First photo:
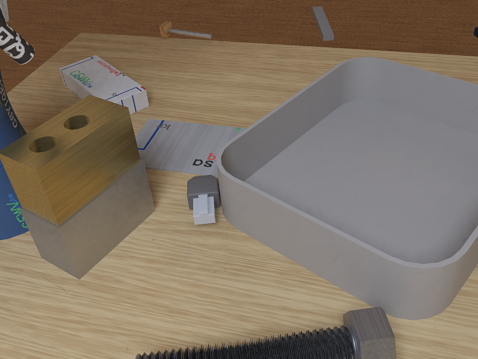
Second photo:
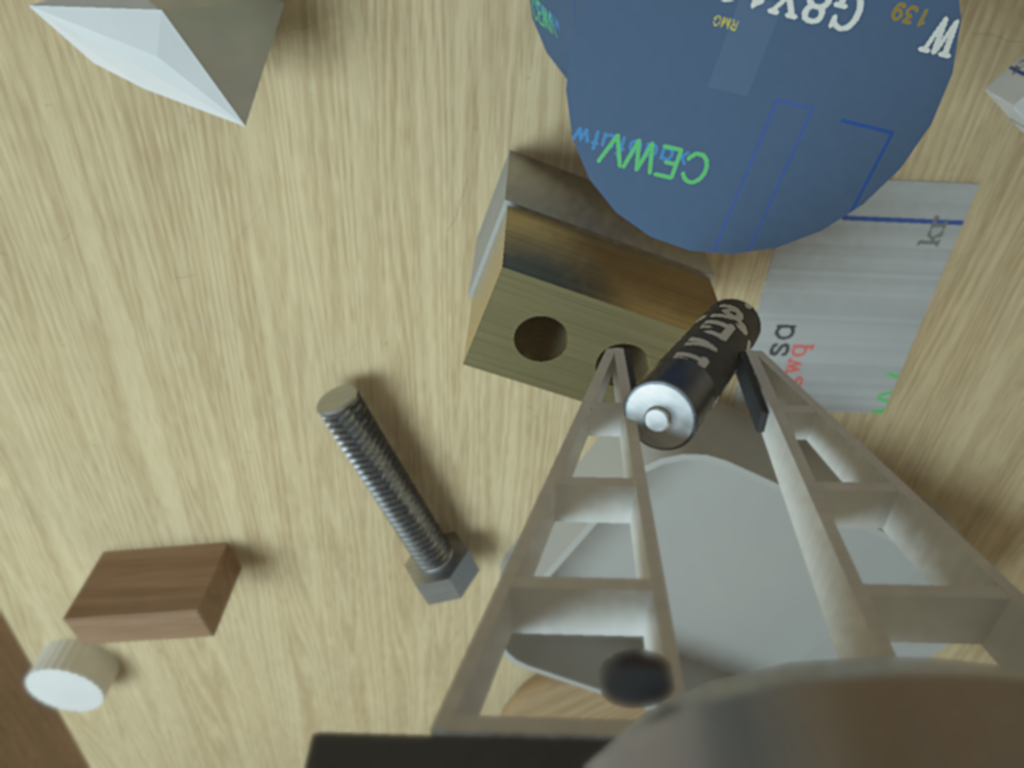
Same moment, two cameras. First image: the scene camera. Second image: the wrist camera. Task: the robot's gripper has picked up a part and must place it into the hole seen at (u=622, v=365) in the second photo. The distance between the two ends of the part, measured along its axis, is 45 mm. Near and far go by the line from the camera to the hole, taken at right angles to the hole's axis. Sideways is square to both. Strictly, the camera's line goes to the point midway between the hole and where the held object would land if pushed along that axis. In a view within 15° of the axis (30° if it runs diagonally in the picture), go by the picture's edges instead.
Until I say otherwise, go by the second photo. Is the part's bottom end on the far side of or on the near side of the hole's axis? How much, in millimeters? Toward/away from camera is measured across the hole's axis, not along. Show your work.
The second photo: tip at [732, 325], hole at [622, 365]
The first photo: tip at [26, 56], hole at [76, 122]
Let g be the gap along the axis, d the offset away from the second photo's camera, and s the offset to the right in the second photo
s ≈ 23.6 mm
In the second photo it looks -4.3 mm out along the axis: 0.58 g + 0.81 d - 0.09 s = -4.3
In the first photo it looks 36.5 mm out along the axis: 0.87 g - 0.15 d + 0.48 s = 36.5
Solving: g = 25.3 mm, d = -20.8 mm
Answer: 20.8 mm to the near side

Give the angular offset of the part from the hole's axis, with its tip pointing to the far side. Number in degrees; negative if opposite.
21

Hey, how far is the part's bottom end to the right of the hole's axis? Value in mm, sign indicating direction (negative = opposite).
23.6
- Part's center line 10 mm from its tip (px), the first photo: [11, 42]
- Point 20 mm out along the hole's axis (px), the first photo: [65, 85]
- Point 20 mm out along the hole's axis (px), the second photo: [630, 420]
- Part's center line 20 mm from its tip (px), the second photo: [704, 360]
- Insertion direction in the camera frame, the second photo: [0.03, -0.60, 0.80]
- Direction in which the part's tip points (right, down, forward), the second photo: [0.47, -0.35, 0.81]
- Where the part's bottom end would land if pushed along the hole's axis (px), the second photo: [707, 261]
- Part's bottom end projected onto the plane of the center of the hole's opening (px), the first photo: [42, 101]

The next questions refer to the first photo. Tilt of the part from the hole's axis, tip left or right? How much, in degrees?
25° right
